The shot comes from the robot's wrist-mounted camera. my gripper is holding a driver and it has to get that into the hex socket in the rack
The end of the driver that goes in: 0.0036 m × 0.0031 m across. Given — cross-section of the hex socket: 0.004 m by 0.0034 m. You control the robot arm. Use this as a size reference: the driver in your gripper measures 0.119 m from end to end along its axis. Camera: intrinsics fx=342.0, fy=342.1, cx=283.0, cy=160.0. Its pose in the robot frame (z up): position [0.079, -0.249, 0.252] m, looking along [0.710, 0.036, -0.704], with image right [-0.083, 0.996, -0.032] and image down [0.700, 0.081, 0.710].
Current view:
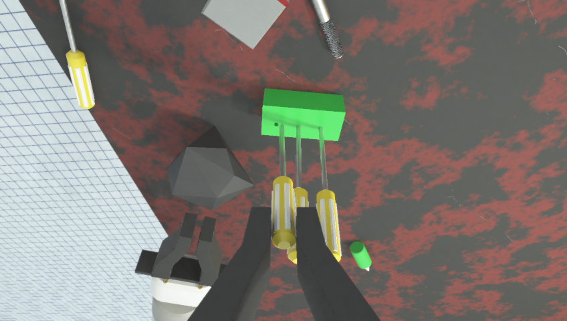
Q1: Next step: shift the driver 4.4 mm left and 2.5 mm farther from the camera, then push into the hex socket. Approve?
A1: Not yet. Tilt the driver's tail end 11° farther from the camera, pivoting on its leading end. Roll it 5° clockwise, as seen from its tail end. Then make that move, and push it straight in.
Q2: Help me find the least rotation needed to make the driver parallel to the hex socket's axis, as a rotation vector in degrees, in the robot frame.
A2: [2, 11, 0]
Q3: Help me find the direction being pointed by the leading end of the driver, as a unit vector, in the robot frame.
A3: [0.19, -0.03, -0.98]
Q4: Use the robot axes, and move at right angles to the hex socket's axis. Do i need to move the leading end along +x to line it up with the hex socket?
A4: yes
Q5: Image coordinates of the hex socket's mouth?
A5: [276, 124]
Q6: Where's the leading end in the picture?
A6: [281, 125]
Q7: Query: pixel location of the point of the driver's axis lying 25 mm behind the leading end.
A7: [282, 142]
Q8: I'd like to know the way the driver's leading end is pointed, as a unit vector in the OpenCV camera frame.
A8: [-0.01, -0.56, 0.83]
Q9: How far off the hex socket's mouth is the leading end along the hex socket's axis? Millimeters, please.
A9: 4.0 mm
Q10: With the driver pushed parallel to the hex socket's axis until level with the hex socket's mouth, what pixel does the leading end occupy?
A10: [282, 122]
